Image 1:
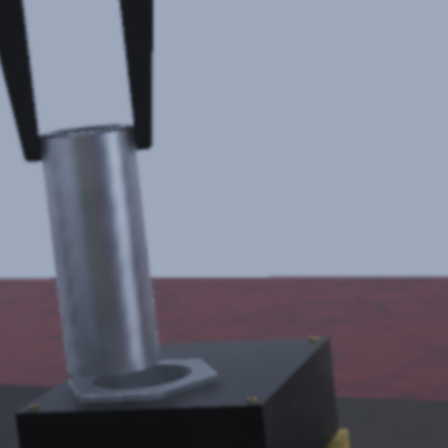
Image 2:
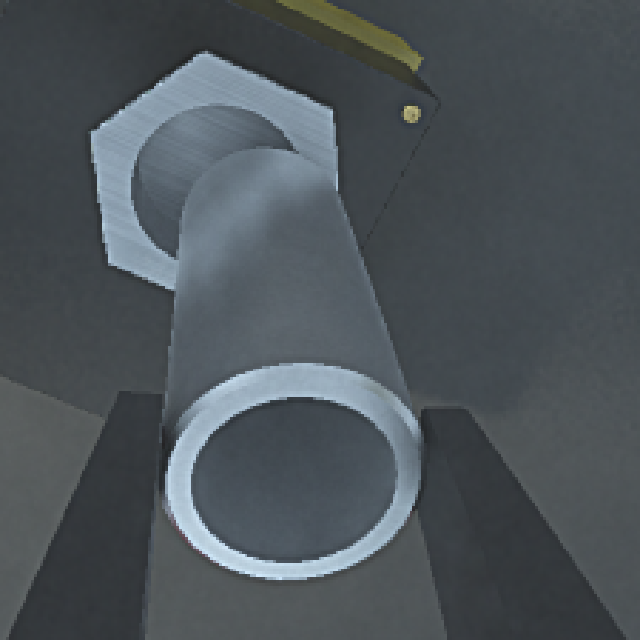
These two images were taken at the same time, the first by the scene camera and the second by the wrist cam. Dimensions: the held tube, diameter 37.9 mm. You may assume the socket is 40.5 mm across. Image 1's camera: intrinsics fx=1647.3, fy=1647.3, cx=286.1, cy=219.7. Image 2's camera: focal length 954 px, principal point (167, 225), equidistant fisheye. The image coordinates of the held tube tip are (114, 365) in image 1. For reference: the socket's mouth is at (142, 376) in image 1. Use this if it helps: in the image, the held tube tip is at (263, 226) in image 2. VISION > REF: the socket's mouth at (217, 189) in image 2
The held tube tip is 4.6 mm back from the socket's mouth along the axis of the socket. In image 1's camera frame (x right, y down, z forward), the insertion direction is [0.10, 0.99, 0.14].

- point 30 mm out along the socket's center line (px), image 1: (134, 303)
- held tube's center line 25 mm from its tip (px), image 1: (106, 305)
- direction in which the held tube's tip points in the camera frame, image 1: [0.10, 0.99, 0.14]
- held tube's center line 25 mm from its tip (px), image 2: (269, 271)
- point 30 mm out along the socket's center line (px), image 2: (218, 239)
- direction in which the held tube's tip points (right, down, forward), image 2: [0.05, -0.37, 0.93]
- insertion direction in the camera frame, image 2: [0.05, -0.37, 0.93]
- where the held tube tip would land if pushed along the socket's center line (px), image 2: (262, 219)
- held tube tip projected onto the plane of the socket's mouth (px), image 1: (115, 376)
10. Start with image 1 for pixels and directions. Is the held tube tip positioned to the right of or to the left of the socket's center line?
left
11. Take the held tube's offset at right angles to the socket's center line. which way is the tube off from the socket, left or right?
left
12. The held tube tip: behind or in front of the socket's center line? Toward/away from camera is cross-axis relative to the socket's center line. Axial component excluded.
behind
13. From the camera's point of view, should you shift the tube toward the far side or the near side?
The near side
